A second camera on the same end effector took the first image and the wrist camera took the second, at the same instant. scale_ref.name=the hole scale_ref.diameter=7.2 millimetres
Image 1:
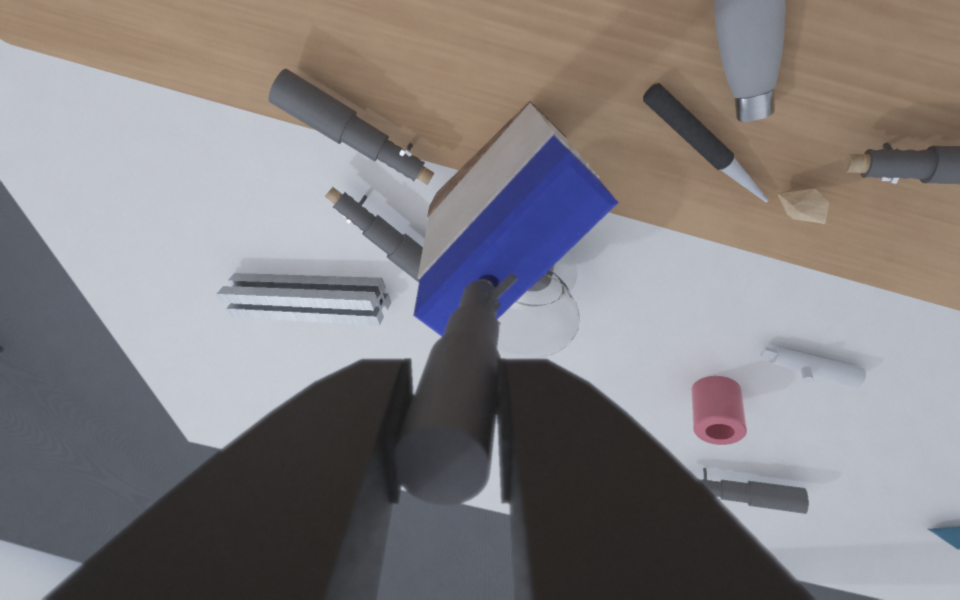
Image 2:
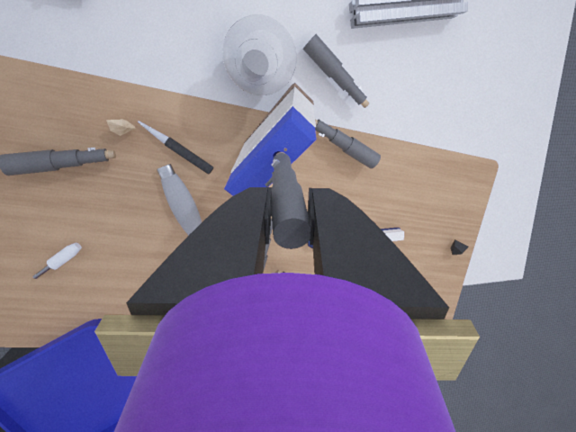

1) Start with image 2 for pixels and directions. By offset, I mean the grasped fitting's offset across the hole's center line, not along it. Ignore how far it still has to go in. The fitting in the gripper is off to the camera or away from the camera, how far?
To the camera, 0.8 mm.
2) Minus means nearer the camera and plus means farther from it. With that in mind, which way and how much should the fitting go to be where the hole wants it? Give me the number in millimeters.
+0.8 mm
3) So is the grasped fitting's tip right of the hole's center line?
yes
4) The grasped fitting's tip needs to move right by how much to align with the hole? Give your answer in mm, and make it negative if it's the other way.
-1.5
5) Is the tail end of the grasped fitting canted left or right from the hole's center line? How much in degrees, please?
7° right
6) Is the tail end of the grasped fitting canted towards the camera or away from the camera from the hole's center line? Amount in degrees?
3° away
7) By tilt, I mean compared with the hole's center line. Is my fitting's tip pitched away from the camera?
No.
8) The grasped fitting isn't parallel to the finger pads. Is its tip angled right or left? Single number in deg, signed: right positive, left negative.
-5
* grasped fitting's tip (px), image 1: (482, 289)
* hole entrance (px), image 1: (488, 285)
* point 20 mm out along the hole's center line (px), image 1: (491, 319)
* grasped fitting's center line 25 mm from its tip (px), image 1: (473, 328)
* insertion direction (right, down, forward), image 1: [-0.03, -0.46, 0.89]
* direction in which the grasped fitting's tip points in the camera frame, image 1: [0.09, -0.40, 0.91]
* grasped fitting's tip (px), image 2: (281, 156)
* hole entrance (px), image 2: (278, 156)
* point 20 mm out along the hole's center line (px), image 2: (276, 170)
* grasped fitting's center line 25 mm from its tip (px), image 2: (283, 176)
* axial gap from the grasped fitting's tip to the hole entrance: 1.3 mm
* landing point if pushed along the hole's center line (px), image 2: (281, 156)
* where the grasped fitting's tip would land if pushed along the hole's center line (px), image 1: (482, 287)
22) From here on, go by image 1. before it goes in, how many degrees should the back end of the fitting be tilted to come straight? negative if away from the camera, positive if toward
-4°
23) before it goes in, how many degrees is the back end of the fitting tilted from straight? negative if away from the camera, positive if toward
+4°
